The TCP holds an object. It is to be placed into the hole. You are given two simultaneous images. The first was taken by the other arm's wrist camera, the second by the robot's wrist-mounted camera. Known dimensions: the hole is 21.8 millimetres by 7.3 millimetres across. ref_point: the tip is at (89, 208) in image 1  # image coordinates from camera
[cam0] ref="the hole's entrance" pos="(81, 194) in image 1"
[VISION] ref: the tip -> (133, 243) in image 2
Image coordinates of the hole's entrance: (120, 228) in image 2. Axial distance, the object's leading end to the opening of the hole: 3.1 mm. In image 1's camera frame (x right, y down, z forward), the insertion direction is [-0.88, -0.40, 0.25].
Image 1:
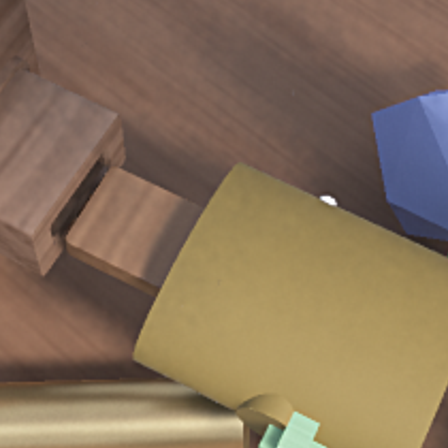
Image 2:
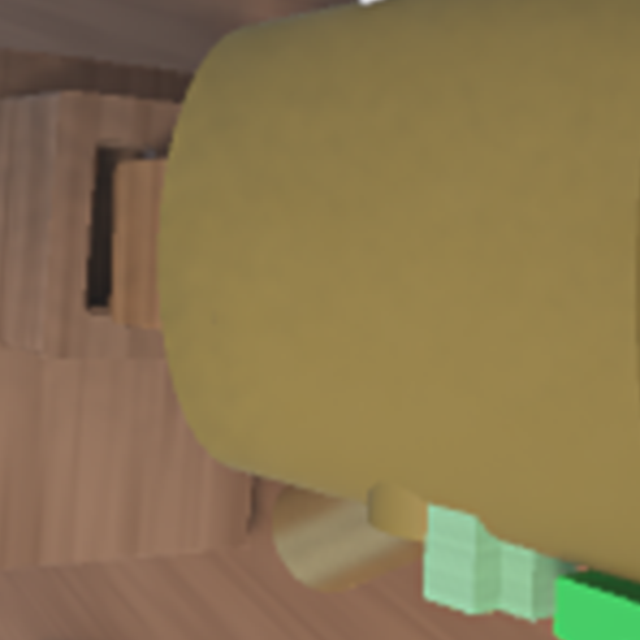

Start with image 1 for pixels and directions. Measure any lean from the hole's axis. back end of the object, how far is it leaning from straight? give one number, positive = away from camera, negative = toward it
+4°

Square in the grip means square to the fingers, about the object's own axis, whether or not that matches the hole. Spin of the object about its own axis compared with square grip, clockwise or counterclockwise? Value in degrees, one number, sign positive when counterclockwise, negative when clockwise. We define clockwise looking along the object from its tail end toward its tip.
0

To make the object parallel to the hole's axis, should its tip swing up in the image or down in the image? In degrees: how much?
up, 1 deg
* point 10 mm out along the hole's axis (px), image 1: (119, 214)
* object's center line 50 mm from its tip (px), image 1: (292, 306)
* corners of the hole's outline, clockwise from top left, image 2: (101, 145), (148, 149), (138, 309), (90, 308)
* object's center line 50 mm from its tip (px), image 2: (404, 251)
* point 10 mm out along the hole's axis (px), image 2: (157, 231)
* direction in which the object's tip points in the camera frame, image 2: [-0.54, -0.01, 0.84]
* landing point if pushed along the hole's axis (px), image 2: (122, 241)
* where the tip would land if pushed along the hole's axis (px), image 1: (77, 202)
